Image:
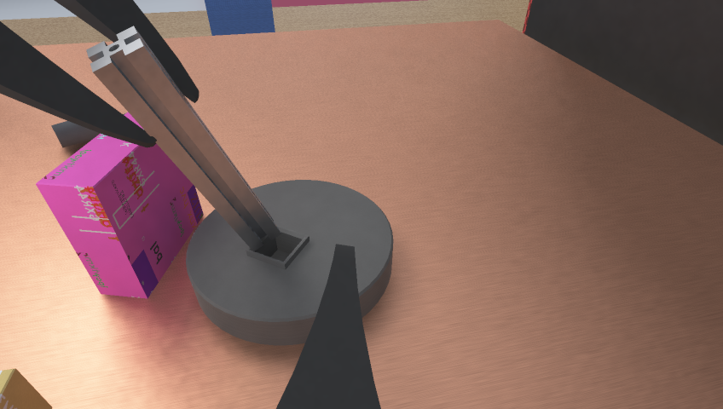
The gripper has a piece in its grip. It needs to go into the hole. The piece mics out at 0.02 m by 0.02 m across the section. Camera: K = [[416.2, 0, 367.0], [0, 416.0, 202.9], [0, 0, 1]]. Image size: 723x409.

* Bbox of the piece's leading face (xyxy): [242, 213, 281, 251]
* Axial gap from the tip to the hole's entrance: 5 mm

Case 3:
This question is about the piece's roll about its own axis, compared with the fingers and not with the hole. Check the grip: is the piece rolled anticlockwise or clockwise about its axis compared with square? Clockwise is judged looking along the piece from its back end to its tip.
Clockwise
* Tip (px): (261, 232)
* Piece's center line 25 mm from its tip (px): (243, 209)
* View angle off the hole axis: 47.8 deg

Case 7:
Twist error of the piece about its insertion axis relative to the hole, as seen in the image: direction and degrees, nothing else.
clockwise 35.3°

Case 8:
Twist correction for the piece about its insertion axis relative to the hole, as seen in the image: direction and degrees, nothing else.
counterclockwise 35.3°
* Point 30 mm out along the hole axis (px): (271, 205)
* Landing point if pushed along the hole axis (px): (262, 237)
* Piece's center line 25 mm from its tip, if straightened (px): (255, 200)

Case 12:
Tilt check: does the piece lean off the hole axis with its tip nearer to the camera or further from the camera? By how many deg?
11.7 deg further

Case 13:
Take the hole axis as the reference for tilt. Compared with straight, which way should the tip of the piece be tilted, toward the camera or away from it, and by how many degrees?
Toward the camera, 11.7°
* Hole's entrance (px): (278, 242)

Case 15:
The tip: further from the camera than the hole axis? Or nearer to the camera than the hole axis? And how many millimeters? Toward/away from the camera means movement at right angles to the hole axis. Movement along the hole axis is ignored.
8 mm further

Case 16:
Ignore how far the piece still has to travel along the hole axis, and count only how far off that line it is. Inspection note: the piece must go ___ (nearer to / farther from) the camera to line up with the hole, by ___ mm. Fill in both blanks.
Nearer to, 8 mm
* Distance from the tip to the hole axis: 12 mm
